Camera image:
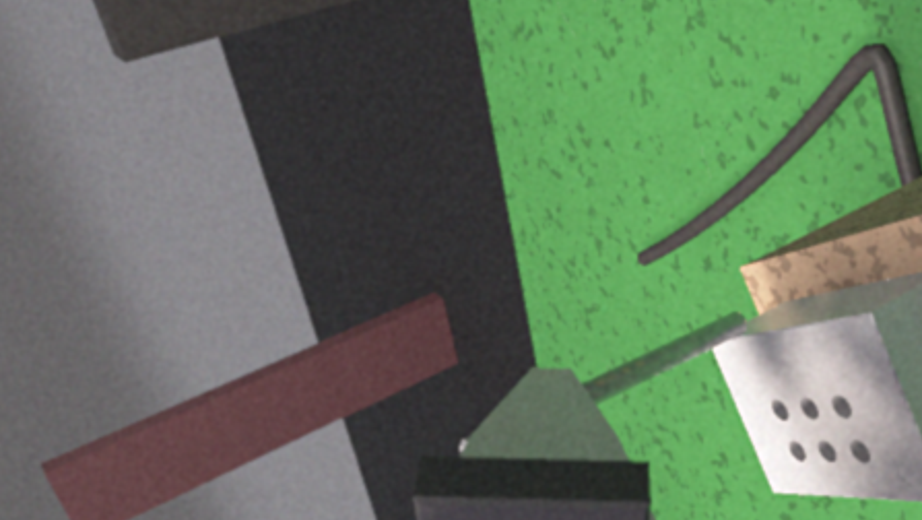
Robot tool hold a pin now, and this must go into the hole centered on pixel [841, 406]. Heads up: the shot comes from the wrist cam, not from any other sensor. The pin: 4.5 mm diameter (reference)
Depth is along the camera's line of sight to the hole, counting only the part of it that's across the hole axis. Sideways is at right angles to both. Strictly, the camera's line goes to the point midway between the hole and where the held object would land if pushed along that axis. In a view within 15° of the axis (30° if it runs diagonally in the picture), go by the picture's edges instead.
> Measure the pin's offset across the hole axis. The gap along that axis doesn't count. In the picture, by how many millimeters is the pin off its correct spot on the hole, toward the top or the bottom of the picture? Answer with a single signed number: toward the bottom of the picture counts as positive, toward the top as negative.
-22.9 mm
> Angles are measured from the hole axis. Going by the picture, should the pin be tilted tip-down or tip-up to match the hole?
tip-up
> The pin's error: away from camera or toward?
Away from the camera.
